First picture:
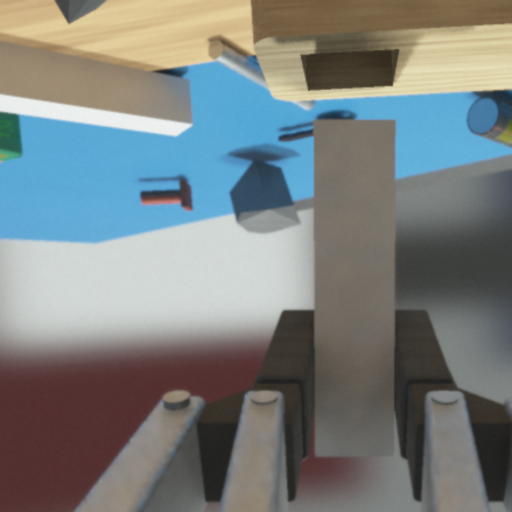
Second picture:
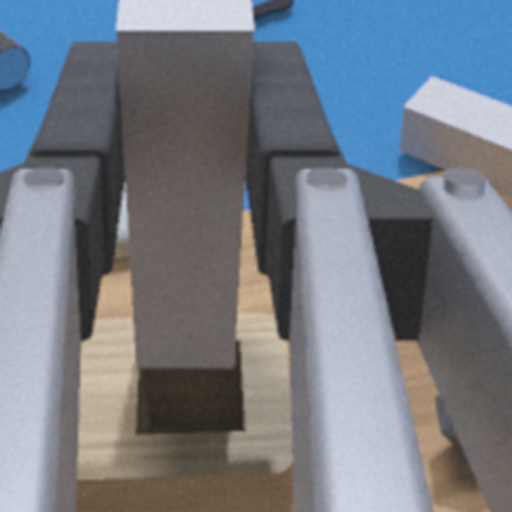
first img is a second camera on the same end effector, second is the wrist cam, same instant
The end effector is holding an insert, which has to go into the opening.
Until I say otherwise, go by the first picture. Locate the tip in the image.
[354, 131]
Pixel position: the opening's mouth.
[350, 71]
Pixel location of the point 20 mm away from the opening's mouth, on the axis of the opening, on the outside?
[354, 159]
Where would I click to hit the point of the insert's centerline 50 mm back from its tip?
[354, 337]
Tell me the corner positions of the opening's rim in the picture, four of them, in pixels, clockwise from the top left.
[300, 54], [399, 49], [393, 86], [308, 90]
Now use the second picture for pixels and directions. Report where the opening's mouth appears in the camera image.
[190, 385]
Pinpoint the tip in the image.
[185, 326]
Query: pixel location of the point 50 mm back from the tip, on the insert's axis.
[185, 137]
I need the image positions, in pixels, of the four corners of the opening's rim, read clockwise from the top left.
[139, 342], [240, 339], [245, 431], [135, 435]
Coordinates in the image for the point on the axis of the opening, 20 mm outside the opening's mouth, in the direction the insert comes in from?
[184, 324]
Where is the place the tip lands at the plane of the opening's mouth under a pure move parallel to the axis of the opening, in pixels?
[188, 362]
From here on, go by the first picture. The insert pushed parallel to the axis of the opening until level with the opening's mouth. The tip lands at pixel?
[351, 80]
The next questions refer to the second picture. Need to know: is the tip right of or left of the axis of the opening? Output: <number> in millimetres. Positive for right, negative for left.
0
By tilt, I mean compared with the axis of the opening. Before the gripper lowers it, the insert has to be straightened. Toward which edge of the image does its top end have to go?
Left
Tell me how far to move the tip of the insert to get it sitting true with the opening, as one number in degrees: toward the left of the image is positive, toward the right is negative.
-3.0°
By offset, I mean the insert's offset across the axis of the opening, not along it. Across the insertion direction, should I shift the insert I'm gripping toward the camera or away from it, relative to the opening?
I should shift it toward the camera.
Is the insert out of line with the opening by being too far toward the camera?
No
